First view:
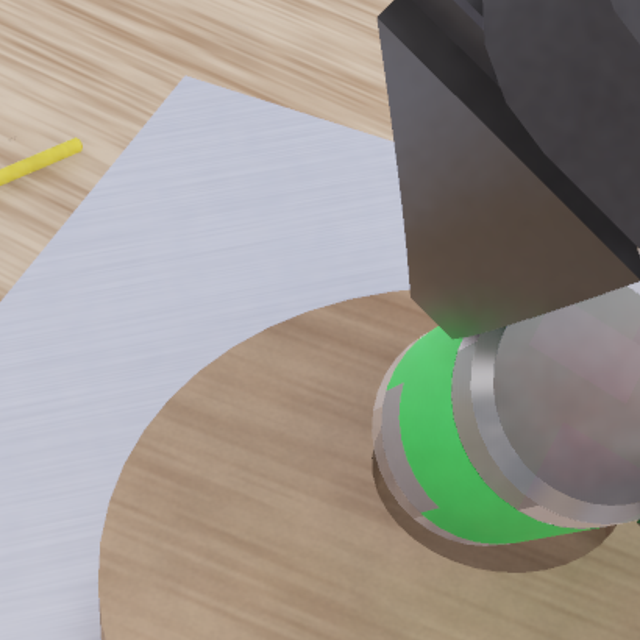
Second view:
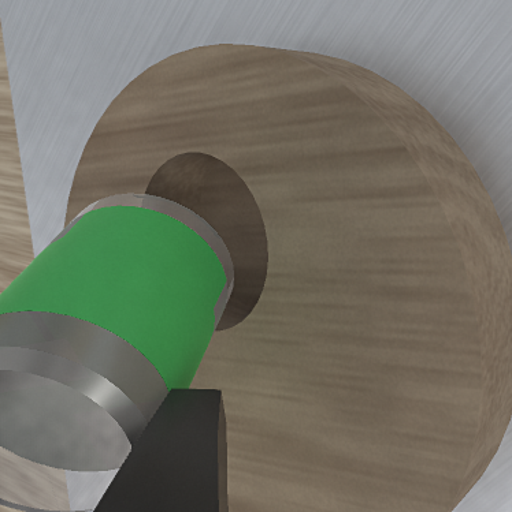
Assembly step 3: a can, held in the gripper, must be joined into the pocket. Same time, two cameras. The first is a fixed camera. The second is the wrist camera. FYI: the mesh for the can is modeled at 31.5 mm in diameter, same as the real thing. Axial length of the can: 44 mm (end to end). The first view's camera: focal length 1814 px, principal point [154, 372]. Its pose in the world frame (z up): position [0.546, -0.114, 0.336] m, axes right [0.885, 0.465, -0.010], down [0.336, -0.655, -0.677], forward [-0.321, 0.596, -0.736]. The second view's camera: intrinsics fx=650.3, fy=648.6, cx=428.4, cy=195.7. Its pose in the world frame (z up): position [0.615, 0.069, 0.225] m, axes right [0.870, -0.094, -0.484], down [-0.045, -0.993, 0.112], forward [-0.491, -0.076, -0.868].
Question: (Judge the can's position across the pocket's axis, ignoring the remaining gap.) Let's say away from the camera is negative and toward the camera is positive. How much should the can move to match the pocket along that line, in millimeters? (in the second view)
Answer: +4.0 mm
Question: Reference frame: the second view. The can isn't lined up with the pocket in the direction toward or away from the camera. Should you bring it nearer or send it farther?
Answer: Nearer
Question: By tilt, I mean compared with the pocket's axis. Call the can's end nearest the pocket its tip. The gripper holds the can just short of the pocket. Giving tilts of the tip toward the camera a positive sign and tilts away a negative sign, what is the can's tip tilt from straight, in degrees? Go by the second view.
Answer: -23°
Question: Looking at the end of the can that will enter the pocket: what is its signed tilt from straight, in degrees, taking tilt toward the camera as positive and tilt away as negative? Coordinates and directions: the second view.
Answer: -23°
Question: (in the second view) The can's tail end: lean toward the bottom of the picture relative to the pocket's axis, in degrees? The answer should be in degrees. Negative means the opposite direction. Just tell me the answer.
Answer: 27
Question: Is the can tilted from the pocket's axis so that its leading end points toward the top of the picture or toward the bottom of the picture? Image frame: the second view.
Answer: Up
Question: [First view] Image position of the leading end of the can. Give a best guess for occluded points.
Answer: [476, 434]
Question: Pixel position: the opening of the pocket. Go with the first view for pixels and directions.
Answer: [499, 470]
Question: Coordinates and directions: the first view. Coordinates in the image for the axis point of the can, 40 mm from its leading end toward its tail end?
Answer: [590, 393]
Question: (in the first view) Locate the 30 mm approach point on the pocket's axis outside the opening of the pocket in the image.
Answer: [528, 324]
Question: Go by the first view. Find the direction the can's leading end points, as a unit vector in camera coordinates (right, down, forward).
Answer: [-0.17, 0.16, 0.97]
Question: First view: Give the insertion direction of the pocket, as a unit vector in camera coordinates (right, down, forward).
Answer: [0.01, 0.68, 0.74]
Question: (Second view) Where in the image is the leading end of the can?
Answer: [154, 260]
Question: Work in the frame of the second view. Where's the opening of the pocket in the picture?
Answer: [199, 242]
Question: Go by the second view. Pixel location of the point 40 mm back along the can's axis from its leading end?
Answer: [45, 421]
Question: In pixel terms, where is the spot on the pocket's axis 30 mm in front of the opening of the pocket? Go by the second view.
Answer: [51, 275]
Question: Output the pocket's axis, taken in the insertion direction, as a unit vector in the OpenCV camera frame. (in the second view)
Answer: [0.48, -0.11, 0.87]
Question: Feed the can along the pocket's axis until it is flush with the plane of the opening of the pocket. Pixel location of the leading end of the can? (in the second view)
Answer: [188, 252]
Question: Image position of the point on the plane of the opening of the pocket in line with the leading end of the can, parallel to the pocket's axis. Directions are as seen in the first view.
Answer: [469, 470]
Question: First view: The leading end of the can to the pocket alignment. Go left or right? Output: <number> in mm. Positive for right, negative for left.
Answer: 4.1
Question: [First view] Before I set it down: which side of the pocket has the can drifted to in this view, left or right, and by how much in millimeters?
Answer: Left, 4.1 millimeters
